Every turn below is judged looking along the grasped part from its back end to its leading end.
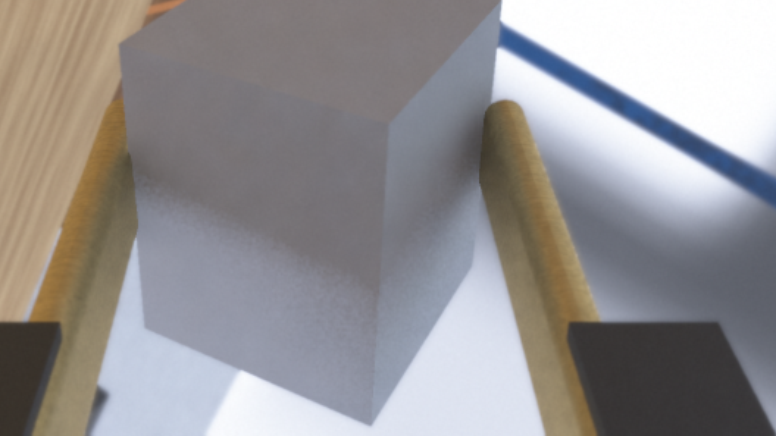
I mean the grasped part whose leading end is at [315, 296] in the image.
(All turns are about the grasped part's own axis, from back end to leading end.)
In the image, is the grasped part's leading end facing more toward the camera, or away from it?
away

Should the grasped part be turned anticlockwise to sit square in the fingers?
yes

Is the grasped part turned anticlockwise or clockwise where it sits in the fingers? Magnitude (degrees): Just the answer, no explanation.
clockwise, 29°
